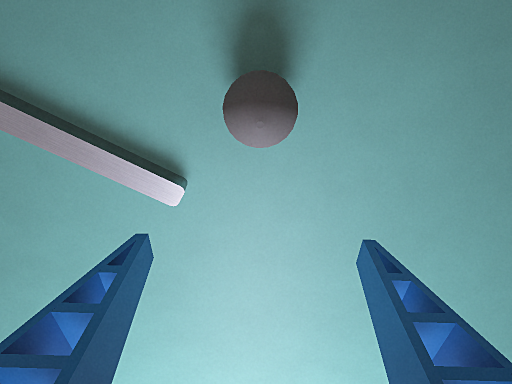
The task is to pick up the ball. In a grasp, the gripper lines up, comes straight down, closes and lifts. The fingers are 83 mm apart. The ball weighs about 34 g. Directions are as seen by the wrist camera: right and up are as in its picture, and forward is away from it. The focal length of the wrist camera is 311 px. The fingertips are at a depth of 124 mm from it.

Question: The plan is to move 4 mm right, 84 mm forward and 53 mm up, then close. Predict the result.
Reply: It slips out as the fingers close.

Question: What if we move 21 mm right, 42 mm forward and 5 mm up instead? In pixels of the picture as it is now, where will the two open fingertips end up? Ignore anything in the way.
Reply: [217, 222] and [373, 226]

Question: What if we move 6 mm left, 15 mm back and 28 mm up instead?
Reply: [120, 174] and [355, 180]

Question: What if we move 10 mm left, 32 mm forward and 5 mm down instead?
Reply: [153, 245] and [318, 249]

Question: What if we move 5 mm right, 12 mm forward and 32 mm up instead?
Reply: [172, 169] and [362, 174]
